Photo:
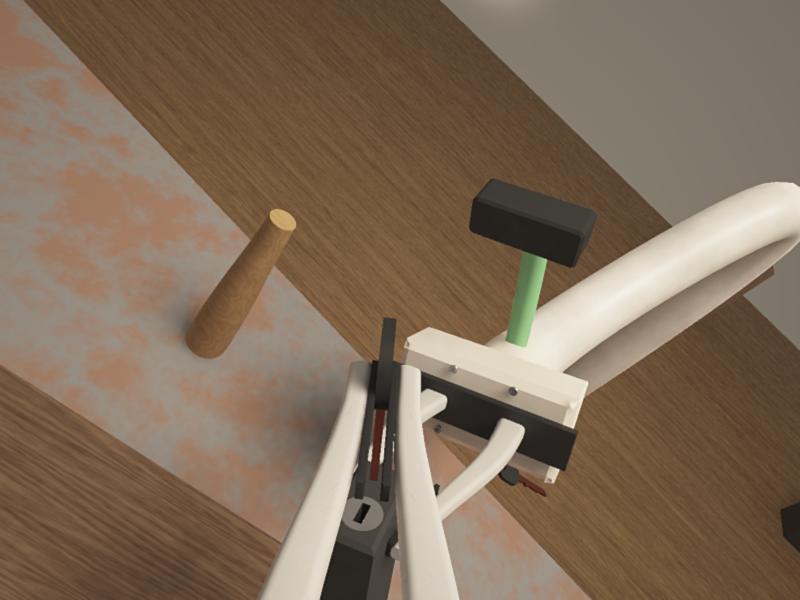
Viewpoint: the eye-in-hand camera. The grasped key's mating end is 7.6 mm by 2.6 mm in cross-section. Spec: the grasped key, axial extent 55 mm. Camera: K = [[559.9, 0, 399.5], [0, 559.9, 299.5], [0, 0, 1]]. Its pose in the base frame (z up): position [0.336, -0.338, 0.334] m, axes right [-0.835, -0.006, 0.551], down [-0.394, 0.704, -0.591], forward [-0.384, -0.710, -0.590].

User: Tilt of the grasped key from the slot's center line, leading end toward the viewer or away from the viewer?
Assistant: away
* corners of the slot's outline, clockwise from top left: [362, 502], [371, 505], [361, 524], [352, 520]
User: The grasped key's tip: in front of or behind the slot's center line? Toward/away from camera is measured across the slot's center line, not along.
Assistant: behind
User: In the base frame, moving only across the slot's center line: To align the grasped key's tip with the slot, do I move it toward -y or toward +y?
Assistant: +y
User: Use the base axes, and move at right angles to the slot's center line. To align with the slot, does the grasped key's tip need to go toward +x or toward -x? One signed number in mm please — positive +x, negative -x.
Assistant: 2.3
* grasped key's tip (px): [373, 477]
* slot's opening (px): [362, 513]
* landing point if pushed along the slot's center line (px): [369, 506]
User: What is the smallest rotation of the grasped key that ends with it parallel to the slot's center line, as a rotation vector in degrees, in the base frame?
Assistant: [2, -2, -2]
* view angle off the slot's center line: 41°
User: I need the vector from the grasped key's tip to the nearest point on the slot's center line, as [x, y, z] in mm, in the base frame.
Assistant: [2.3, 2.5, -0.3]
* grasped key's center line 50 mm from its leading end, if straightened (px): [394, 341]
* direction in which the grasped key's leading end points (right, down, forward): [-0.10, 0.86, 0.50]
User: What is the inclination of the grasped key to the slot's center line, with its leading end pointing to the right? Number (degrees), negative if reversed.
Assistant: 2
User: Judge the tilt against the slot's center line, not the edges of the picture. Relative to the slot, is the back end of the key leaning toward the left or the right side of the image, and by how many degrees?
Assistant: Toward the left side, 2 degrees
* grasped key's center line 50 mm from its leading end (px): [387, 345]
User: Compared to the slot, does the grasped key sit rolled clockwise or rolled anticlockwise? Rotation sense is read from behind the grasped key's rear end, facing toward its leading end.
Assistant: anticlockwise
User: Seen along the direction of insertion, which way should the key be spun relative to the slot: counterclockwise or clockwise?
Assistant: It should be spun clockwise.
